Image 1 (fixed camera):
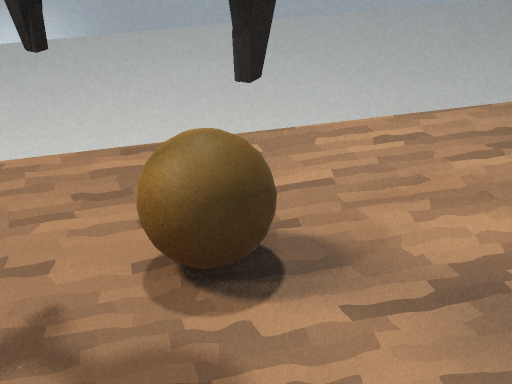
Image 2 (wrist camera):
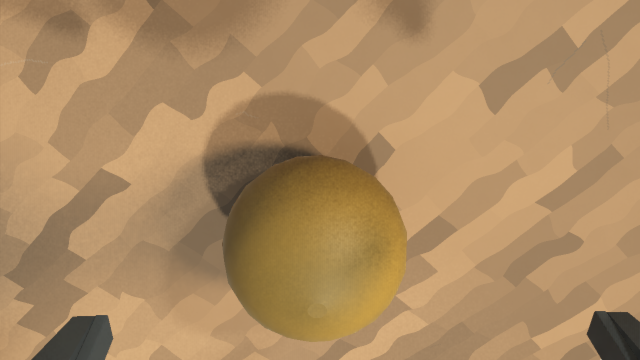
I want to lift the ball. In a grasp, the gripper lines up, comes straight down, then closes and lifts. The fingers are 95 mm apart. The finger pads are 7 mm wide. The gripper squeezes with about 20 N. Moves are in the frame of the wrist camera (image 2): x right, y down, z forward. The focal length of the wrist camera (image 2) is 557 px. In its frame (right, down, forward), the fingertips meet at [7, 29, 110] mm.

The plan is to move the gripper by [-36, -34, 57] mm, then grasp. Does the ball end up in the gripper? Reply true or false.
false
